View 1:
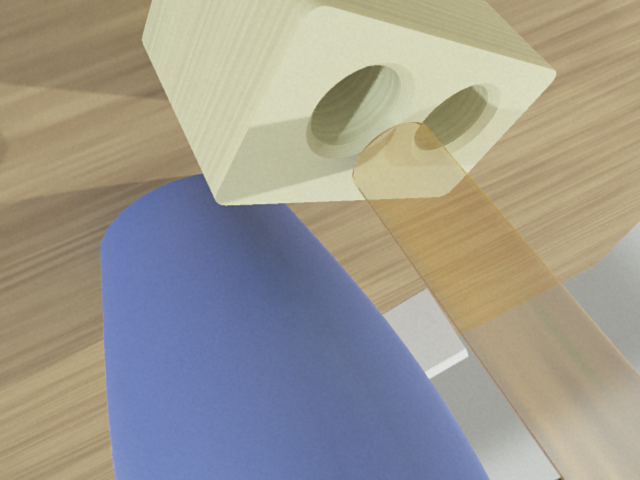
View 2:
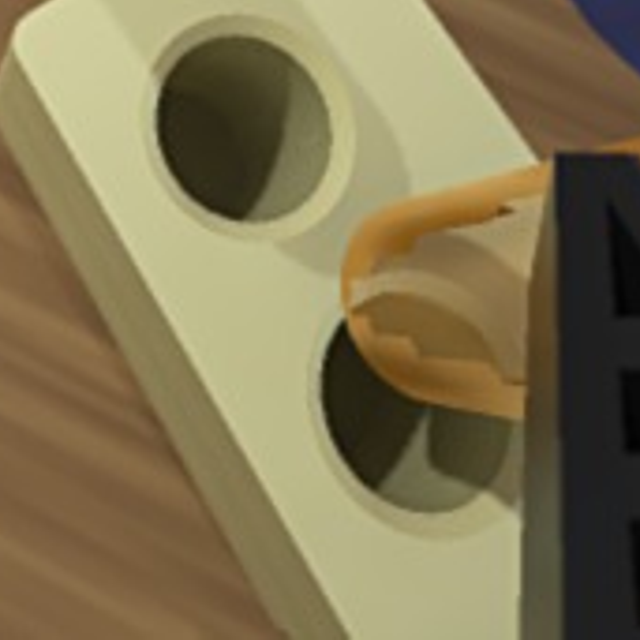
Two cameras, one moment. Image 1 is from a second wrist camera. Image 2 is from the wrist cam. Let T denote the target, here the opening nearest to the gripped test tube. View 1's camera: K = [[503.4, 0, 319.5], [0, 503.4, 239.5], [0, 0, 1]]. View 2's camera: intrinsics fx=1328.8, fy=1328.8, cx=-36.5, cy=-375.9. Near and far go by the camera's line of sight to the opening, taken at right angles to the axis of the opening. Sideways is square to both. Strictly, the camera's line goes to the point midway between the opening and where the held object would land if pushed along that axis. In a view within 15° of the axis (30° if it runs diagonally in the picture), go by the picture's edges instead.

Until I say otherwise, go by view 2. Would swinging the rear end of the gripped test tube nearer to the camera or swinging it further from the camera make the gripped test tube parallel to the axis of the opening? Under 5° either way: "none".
none

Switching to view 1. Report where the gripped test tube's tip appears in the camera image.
(389, 154)

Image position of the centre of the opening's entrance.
(361, 114)

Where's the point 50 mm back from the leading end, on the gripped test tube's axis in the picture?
(548, 360)

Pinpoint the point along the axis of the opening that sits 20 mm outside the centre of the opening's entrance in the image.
(413, 189)

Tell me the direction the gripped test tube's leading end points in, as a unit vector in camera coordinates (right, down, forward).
[-0.47, -0.76, 0.44]

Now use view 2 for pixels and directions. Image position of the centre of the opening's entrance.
(422, 400)

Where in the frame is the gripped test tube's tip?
(430, 297)

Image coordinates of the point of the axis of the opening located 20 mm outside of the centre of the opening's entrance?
(498, 413)

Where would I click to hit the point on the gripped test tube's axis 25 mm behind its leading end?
(519, 294)

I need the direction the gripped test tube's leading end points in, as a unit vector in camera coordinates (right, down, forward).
[0.00, 0.46, 0.89]

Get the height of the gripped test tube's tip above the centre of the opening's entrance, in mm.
5.6 mm

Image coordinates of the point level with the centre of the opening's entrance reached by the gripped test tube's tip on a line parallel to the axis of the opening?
(411, 298)

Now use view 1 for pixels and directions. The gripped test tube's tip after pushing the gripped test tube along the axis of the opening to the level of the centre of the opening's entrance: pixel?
(376, 135)

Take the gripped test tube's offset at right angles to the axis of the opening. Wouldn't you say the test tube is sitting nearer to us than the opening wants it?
No

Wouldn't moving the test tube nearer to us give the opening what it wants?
Yes
